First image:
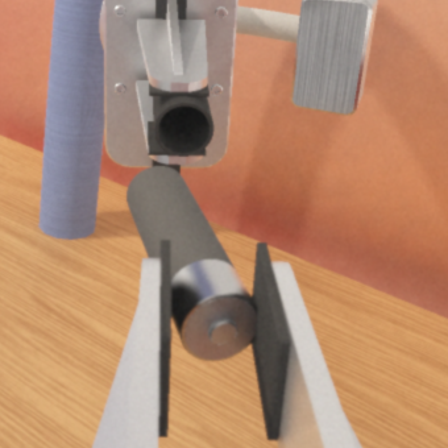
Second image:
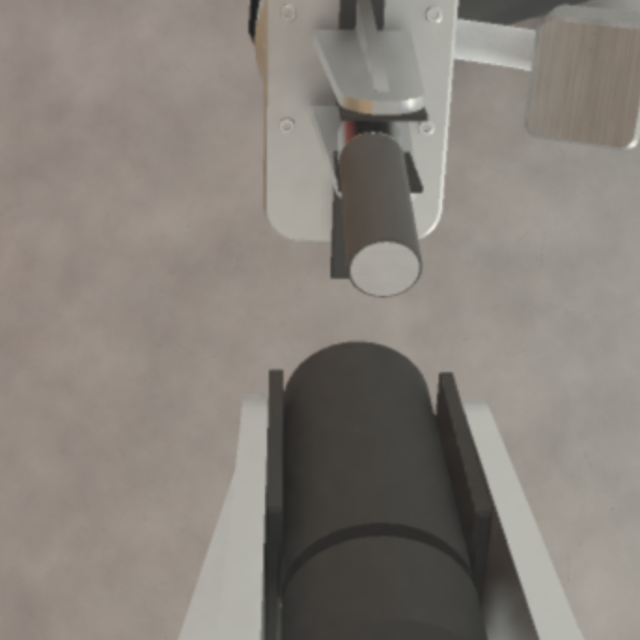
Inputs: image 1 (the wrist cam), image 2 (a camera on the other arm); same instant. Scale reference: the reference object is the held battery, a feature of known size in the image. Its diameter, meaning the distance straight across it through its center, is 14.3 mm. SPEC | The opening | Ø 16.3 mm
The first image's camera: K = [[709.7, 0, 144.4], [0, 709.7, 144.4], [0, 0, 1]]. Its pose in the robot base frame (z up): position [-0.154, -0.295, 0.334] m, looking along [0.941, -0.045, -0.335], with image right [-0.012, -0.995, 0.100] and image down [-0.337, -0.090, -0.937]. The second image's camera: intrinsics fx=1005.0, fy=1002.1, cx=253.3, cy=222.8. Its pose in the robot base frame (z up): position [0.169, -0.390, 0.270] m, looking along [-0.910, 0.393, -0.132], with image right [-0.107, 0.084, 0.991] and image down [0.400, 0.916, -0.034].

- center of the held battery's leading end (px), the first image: (156, 192)
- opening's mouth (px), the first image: (184, 129)
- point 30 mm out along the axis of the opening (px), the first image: (189, 172)
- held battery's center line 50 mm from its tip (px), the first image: (221, 329)
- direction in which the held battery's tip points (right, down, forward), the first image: [-0.21, -0.40, 0.89]
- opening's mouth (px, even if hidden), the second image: (355, 403)
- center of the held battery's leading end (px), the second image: (384, 269)
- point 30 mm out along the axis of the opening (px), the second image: (343, 296)
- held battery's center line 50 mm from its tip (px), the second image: (368, 136)
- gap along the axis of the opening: 61 mm
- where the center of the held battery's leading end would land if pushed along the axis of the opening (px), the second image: (425, 468)
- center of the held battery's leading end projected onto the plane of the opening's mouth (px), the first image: (152, 100)

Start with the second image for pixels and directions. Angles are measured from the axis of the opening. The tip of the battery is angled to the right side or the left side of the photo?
It is angled to the left side.

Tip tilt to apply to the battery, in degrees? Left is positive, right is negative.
-2.3°

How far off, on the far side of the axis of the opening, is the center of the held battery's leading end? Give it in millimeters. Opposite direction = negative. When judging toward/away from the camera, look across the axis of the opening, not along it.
12

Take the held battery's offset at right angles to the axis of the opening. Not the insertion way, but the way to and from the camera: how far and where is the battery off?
12 mm too far from the camera

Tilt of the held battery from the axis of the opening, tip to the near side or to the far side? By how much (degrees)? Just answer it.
far side, 11.5 degrees
